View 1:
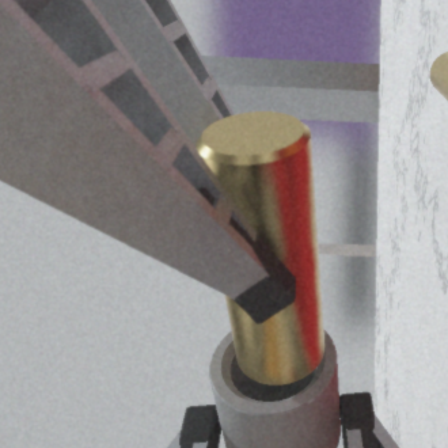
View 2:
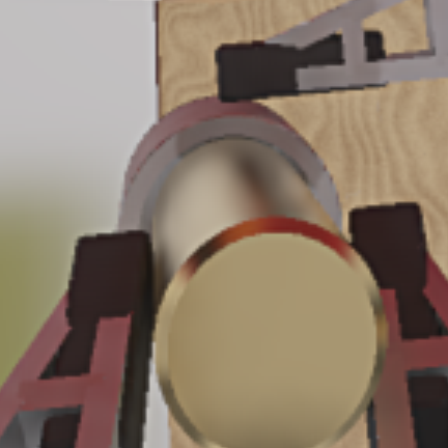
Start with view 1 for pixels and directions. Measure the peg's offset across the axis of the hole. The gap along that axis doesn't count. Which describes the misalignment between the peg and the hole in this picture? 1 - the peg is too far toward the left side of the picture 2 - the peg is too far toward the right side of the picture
2
